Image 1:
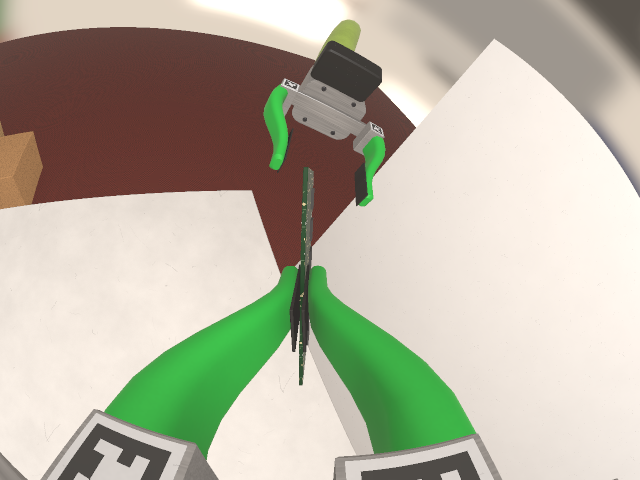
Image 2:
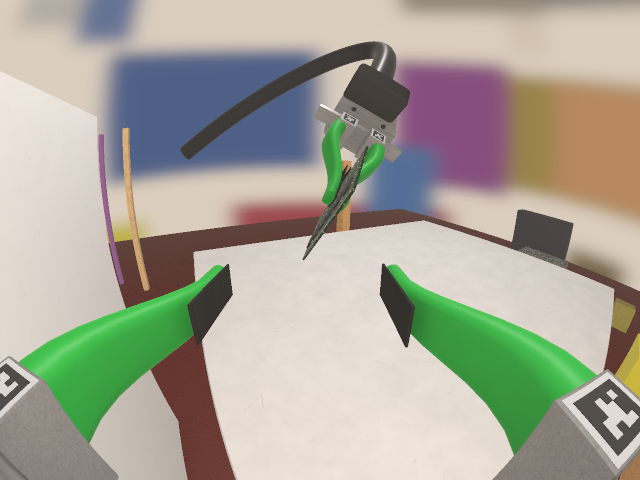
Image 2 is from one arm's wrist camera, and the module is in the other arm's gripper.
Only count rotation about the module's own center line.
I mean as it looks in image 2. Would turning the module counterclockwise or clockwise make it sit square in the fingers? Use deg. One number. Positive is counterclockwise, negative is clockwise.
-3
